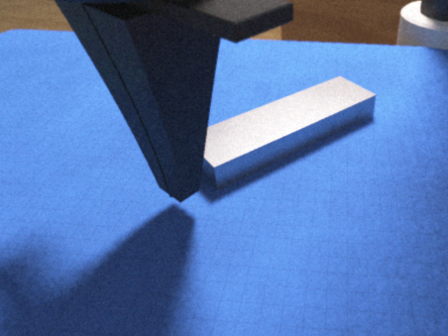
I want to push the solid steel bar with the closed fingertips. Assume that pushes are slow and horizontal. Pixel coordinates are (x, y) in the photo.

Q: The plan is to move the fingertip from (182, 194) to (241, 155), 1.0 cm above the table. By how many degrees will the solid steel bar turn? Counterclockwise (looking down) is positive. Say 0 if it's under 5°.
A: 0
